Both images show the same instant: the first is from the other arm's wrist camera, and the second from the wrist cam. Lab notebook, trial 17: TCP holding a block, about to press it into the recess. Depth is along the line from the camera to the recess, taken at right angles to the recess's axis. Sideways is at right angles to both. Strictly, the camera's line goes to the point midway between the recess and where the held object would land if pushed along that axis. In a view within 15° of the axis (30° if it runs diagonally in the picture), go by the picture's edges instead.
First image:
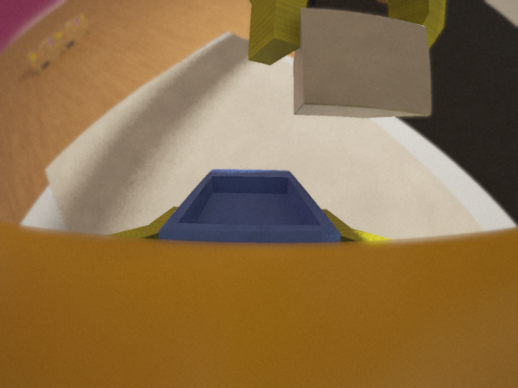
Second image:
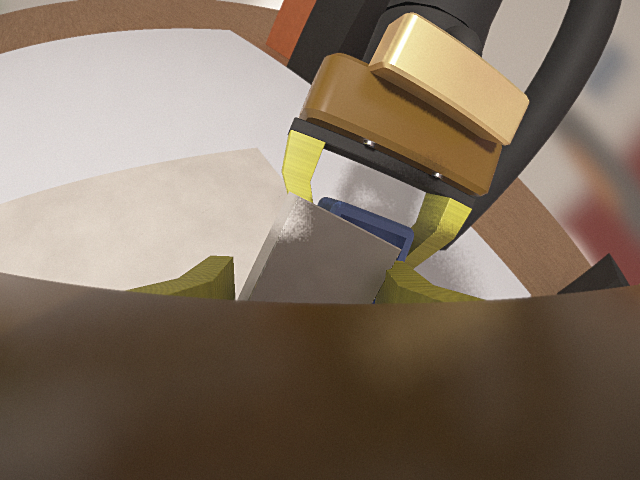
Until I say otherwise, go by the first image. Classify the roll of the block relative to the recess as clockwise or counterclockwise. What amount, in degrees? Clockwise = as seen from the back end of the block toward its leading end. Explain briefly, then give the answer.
Across its leading end, its midline runs from x=298, y=111 to x=388, y=117
Matched to the recess, that would run from x=298, y=111 to x=385, y=117
So it's rolled about 7° clockwise
So: 7 degrees clockwise

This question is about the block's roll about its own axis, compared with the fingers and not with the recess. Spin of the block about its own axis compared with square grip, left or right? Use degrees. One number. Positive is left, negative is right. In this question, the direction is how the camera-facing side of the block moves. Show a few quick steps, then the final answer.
Across its leading end, its midline runs from x=298, y=111 to x=388, y=117
Square in the fingers, that would run from x=304, y=110 to x=377, y=117
So it's rolled about 26° left
So: +26

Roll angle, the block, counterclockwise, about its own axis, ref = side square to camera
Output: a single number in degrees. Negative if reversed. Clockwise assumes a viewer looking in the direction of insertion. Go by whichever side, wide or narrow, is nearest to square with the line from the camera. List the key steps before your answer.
Across its leading end, its midline runs from x=298, y=111 to x=388, y=117
Square to the camera, that would run from x=298, y=112 to x=391, y=116
So it's rolled about 14° counterclockwise
So: +14

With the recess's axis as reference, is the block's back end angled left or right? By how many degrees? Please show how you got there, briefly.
Leading end at x=345, y=113
20 mm back along its center line: x=344, y=54
If it were straight, that would be at x=346, y=54
The difference has a component of 2.1 px left
At about 3.01 px/mm, that's 2.1 / 3.01 = 0.7 mm
Its back end leans asin(0.7 / 20) = 2° that way, so its leading end points right
So: 2 degrees left

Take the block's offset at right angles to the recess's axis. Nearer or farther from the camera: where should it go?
nearer

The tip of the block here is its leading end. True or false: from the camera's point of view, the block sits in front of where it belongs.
False
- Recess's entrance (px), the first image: x=249, y=193
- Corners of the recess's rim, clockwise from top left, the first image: x=212, y=176, x=288, y=177, x=321, y=225, x=177, y=222
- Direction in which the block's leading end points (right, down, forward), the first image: [0.01, 0.96, 0.27]
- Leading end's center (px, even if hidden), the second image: x=297, y=281
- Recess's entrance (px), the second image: x=354, y=281
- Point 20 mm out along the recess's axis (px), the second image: x=368, y=298
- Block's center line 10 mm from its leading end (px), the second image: x=301, y=292
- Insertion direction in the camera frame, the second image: [-0.17, -0.19, 0.97]
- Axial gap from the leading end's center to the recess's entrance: 27.2 mm
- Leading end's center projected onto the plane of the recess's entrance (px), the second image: x=290, y=260
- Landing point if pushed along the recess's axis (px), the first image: x=338, y=195
